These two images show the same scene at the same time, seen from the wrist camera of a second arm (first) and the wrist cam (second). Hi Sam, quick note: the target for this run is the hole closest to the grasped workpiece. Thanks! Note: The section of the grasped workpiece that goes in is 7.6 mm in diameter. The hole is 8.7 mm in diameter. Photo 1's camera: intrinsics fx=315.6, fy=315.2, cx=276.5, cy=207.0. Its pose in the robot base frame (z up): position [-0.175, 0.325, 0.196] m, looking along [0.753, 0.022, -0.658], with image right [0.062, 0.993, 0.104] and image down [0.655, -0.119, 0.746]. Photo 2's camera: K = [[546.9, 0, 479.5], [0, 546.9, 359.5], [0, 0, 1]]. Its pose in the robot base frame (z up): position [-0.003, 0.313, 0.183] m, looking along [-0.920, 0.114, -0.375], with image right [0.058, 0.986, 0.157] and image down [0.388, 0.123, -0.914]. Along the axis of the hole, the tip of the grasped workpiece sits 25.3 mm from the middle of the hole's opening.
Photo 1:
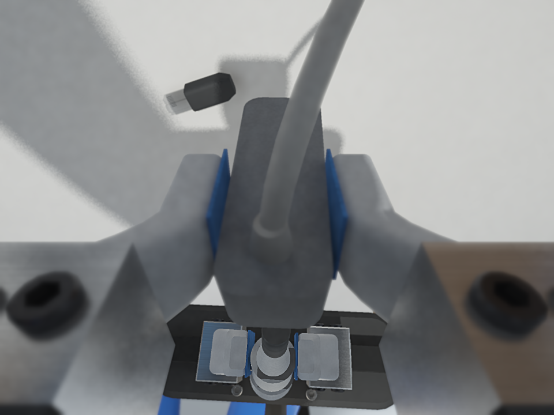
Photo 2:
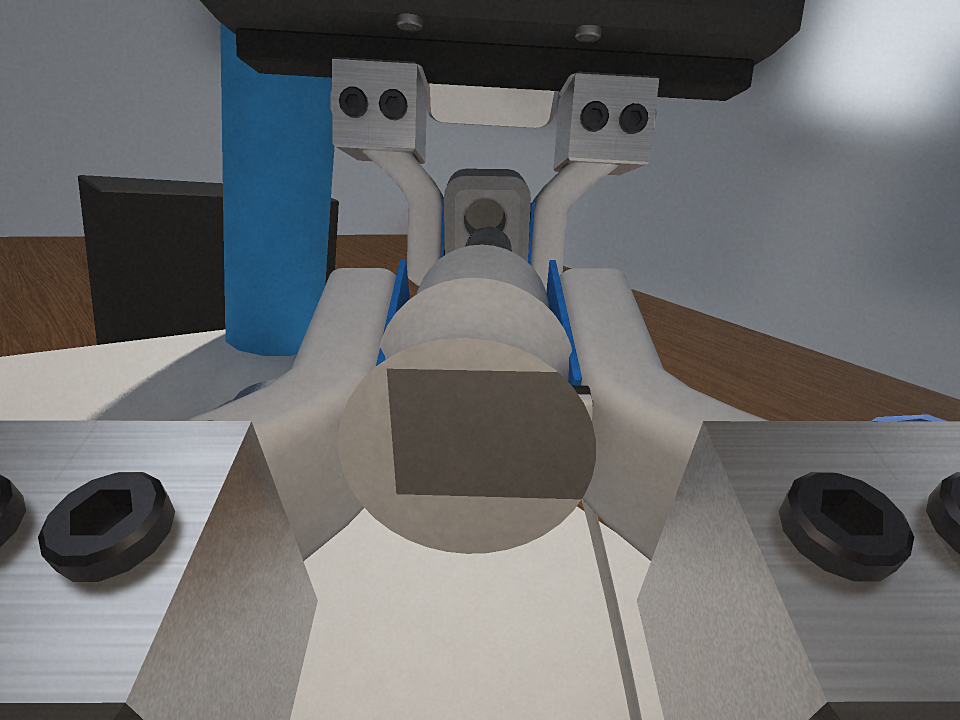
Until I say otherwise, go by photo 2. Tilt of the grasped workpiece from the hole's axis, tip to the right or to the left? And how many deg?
right, 2 deg

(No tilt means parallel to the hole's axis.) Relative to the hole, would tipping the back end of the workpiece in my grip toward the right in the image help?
Yes
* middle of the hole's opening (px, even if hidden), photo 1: (273, 288)
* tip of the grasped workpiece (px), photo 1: (276, 329)
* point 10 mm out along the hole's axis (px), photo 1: (274, 307)
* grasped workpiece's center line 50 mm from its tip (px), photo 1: (272, 371)
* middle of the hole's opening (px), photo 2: (484, 220)
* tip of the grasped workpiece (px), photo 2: (488, 249)
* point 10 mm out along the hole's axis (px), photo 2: (485, 230)
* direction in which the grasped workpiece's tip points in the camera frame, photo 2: [0.04, -0.42, 0.90]
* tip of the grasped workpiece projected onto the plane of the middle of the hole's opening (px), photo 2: (486, 219)
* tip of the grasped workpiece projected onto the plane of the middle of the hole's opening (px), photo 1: (274, 289)
